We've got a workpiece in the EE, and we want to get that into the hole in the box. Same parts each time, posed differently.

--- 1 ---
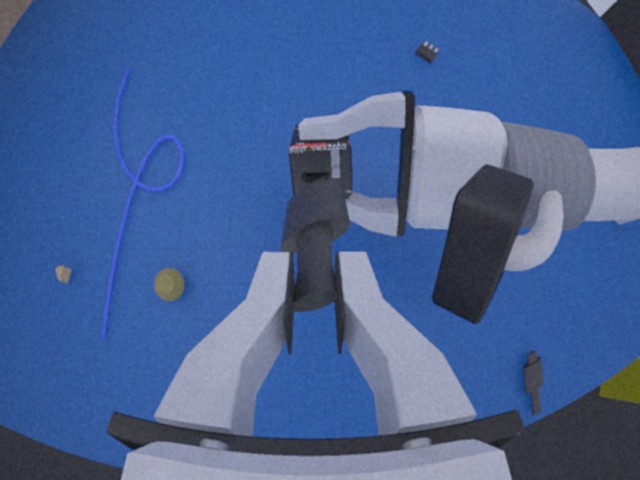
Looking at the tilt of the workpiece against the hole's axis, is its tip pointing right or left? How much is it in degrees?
0 deg

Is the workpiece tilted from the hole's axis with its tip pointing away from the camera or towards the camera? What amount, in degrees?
0 deg

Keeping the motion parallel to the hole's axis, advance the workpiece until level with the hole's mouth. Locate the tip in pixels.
(314, 173)

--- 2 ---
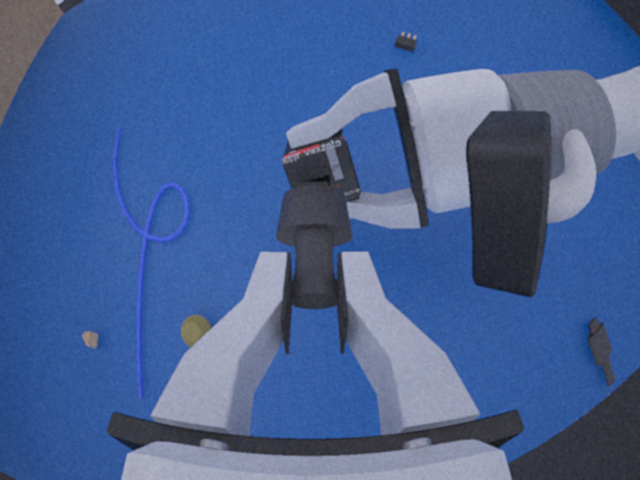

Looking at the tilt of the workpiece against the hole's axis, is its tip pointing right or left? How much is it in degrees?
right, 2 deg

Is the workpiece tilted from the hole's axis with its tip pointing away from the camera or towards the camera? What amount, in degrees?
towards, 6 deg

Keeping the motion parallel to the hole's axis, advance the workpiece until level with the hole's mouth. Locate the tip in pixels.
(314, 184)

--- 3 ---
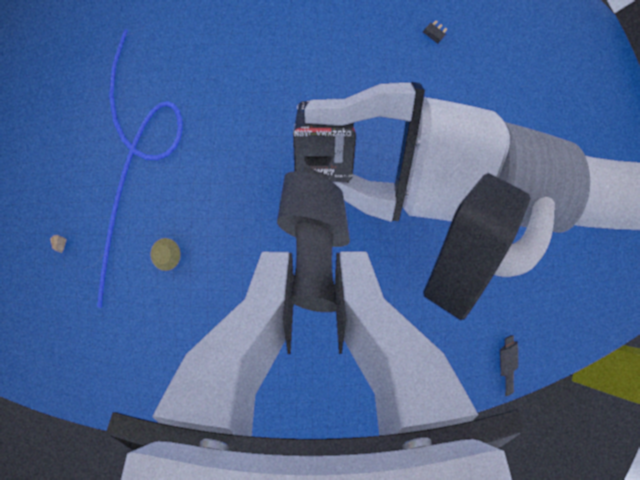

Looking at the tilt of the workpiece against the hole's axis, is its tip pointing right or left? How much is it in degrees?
0 deg

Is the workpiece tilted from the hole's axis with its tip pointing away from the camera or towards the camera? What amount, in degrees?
away, 2 deg

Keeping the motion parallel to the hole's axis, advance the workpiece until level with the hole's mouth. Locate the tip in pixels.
(314, 154)

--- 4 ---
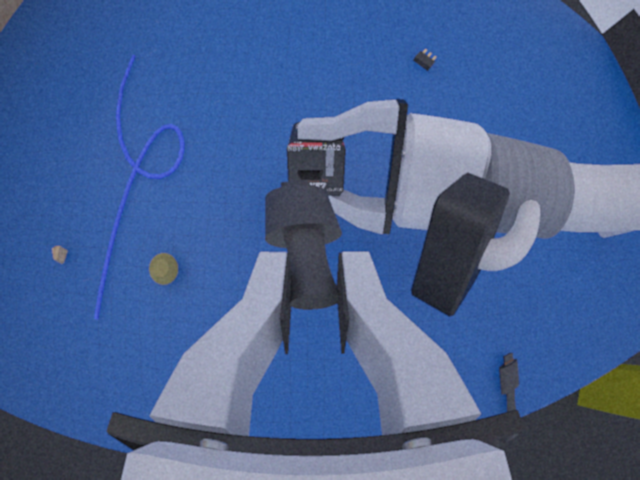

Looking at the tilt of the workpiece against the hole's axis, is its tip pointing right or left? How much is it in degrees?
left, 8 deg

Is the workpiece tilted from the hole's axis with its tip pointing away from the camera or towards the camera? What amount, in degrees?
away, 1 deg

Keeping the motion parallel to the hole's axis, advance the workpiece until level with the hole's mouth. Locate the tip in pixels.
(297, 164)

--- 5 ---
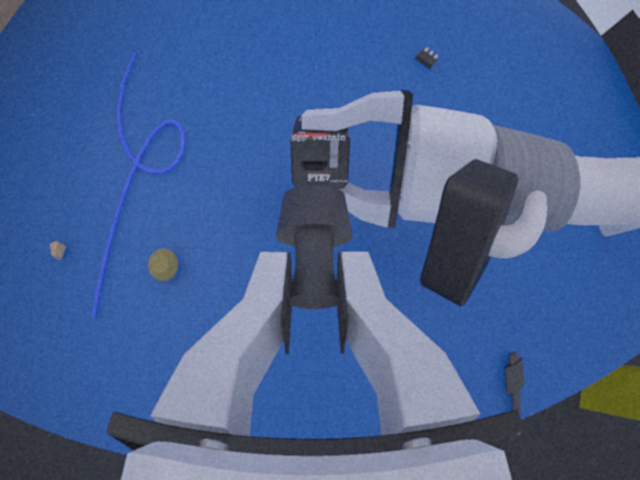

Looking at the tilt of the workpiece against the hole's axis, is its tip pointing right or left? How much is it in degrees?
0 deg

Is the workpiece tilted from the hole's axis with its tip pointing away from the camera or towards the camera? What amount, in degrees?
0 deg

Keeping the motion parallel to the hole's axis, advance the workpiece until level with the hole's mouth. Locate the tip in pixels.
(314, 166)

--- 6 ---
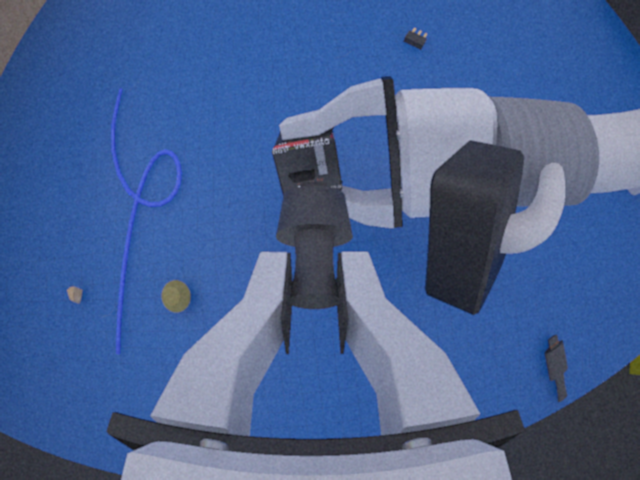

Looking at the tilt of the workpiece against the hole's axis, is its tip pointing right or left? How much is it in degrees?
0 deg

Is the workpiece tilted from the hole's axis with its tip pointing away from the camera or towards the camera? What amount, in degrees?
0 deg

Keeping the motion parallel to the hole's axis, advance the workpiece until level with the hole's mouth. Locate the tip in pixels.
(314, 176)

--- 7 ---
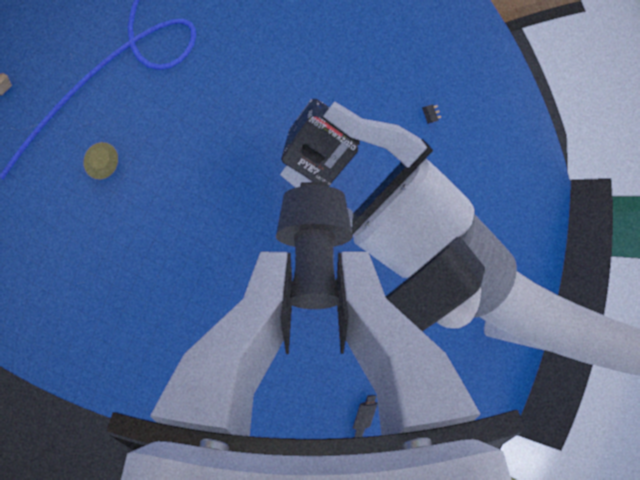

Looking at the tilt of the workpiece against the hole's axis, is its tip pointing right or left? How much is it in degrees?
0 deg

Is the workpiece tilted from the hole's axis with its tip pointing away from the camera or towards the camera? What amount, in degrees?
away, 3 deg

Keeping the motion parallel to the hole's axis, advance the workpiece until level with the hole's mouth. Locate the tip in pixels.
(314, 165)

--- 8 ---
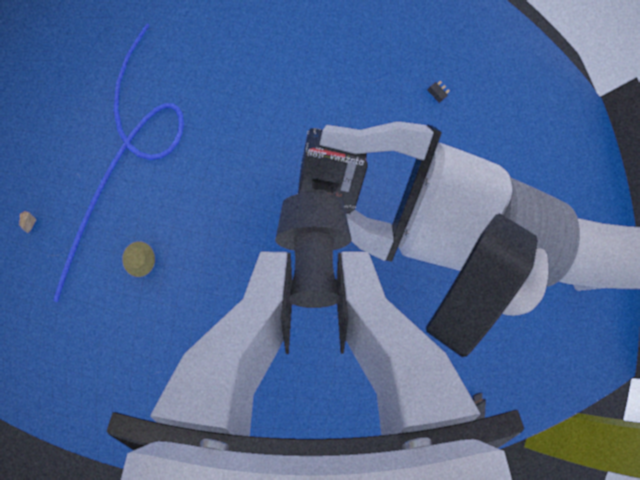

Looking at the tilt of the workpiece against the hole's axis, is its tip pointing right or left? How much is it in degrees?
0 deg

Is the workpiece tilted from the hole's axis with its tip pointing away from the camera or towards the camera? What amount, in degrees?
away, 2 deg

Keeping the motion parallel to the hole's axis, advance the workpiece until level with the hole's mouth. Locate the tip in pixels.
(312, 185)
